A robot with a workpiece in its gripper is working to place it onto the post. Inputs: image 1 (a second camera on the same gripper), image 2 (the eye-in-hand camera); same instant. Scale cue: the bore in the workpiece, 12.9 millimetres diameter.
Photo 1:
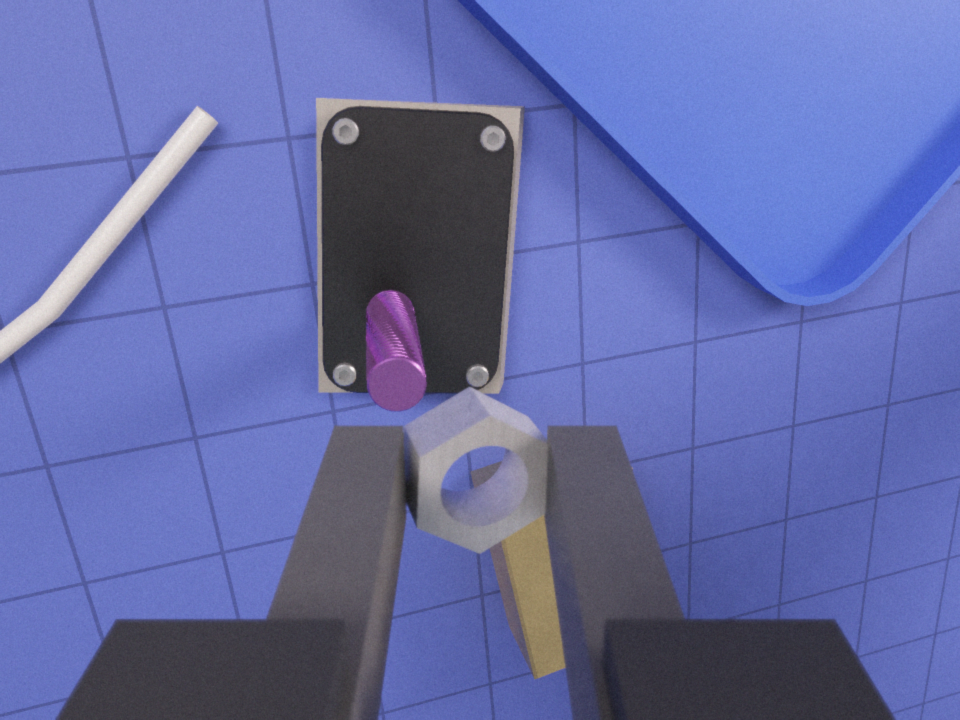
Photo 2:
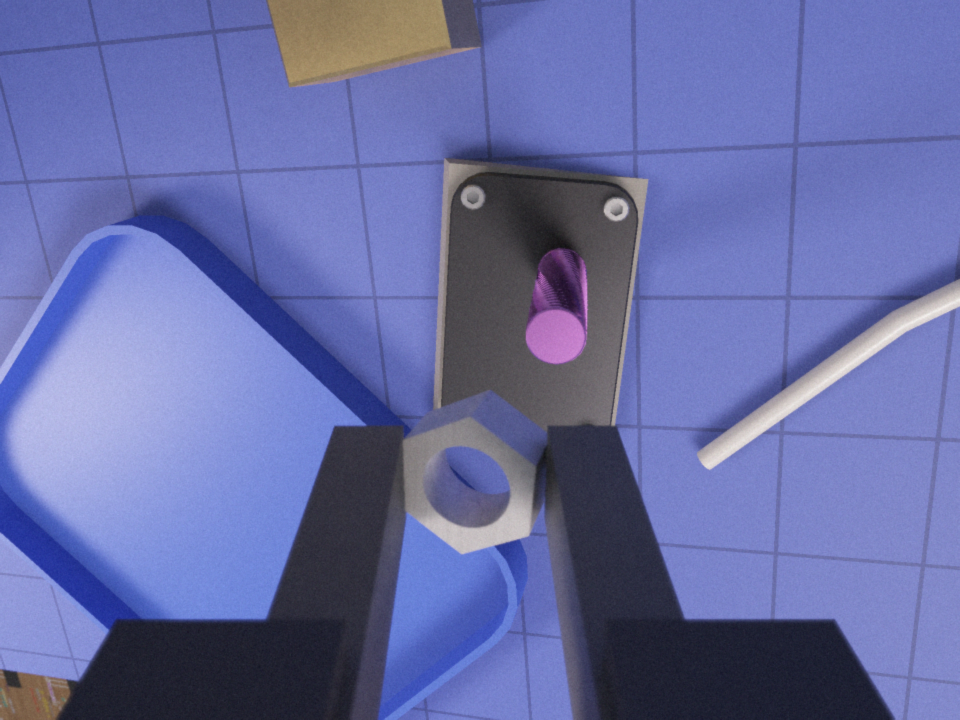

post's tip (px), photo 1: (397, 385)
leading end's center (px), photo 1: (464, 453)
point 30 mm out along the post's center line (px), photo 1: (403, 457)
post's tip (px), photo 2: (555, 337)
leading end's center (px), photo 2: (486, 455)
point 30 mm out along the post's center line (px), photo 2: (549, 401)
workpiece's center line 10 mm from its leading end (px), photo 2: (466, 487)
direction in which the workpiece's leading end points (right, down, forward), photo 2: [0.29, -0.34, 0.89]
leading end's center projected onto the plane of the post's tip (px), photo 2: (508, 359)
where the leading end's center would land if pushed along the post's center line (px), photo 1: (442, 359)
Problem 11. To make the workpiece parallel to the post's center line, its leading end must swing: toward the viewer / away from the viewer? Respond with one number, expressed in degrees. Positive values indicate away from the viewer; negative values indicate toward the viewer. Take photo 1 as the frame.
2.2
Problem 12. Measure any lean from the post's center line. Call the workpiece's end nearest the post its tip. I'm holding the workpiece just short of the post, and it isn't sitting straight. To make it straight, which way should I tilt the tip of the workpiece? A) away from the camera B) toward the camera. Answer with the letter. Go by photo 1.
A
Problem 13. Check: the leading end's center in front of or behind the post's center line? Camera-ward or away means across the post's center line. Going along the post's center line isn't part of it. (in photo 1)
in front
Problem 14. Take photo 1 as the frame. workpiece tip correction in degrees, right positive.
9.7
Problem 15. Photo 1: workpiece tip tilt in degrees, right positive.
-9.7
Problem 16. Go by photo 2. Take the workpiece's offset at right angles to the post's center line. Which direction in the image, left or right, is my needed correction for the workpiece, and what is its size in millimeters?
Right, 8.2 mm
